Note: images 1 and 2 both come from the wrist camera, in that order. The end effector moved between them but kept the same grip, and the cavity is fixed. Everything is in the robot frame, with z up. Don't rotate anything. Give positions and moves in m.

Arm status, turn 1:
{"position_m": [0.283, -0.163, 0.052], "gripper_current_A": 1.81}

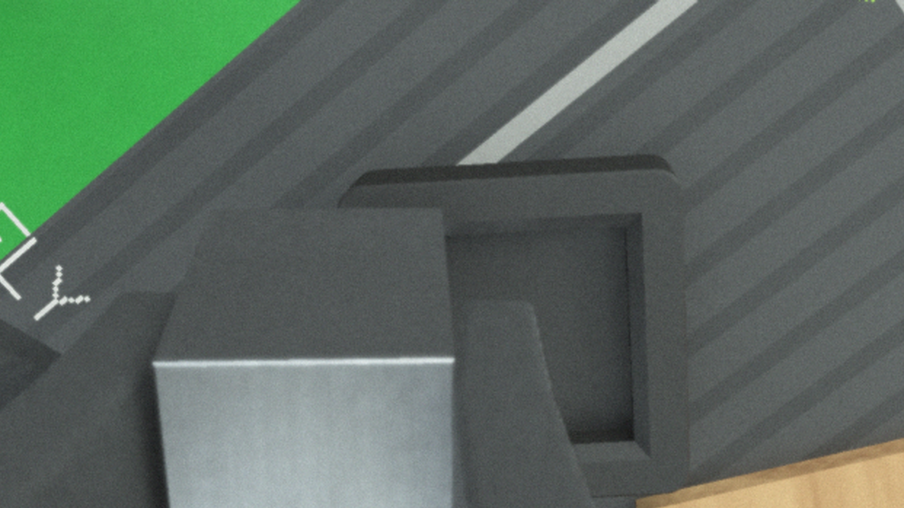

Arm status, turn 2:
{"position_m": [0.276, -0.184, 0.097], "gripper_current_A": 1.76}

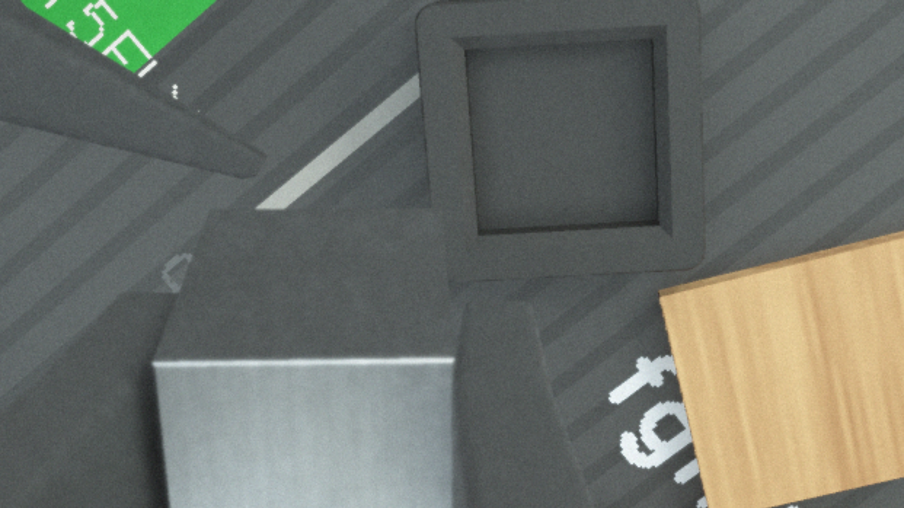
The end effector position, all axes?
[0.276, -0.184, 0.097]

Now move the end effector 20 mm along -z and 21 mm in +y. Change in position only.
[0.000, 0.021, -0.020]

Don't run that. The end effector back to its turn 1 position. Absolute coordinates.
[0.283, -0.163, 0.052]
